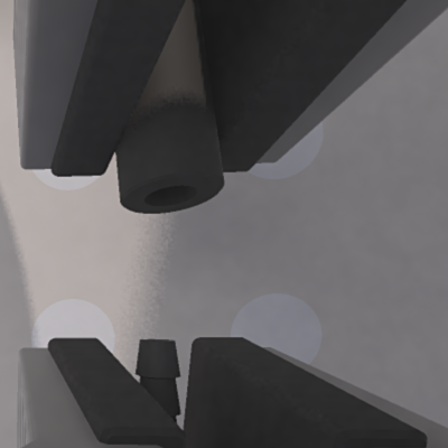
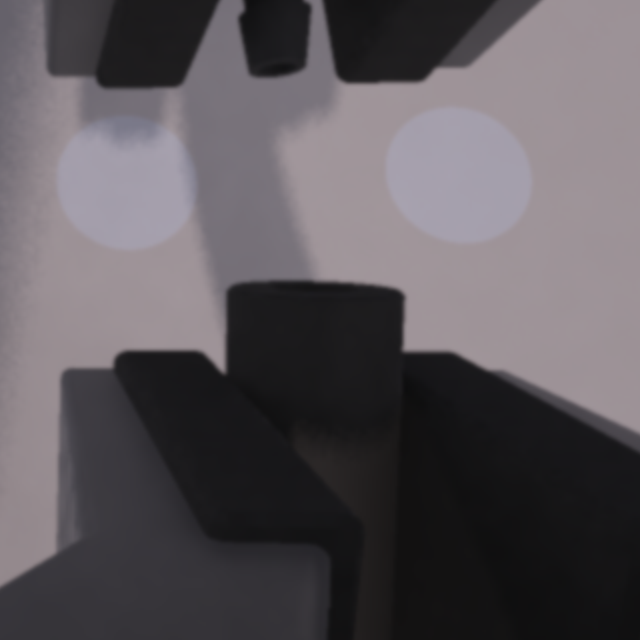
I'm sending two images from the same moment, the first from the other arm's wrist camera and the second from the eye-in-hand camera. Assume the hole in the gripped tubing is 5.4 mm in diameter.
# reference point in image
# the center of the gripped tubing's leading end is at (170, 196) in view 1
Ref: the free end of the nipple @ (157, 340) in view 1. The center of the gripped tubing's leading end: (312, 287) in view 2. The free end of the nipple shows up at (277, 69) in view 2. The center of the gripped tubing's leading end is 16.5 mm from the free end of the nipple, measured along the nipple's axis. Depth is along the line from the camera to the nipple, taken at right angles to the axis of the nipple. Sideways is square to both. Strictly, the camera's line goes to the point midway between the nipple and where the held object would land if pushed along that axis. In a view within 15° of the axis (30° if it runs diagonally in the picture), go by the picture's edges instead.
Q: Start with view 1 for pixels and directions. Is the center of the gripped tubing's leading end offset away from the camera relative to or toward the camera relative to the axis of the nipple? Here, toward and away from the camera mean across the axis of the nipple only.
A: toward
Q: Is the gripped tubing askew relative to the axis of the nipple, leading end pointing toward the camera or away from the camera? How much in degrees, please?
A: toward, 12°
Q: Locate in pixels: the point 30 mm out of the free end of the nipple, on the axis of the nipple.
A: (154, 93)
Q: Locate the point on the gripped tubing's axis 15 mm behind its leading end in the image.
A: (156, 80)
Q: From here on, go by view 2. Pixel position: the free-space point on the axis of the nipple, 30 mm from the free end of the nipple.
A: (299, 488)
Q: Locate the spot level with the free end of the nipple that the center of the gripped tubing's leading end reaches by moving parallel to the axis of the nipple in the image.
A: (299, 47)
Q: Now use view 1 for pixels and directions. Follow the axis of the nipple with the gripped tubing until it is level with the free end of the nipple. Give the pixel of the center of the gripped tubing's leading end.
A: (171, 342)
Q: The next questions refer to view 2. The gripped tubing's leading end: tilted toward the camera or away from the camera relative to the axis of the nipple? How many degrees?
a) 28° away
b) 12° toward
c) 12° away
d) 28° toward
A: b
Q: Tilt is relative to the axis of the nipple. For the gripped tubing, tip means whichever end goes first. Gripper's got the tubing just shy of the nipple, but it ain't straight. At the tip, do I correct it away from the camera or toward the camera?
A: Away
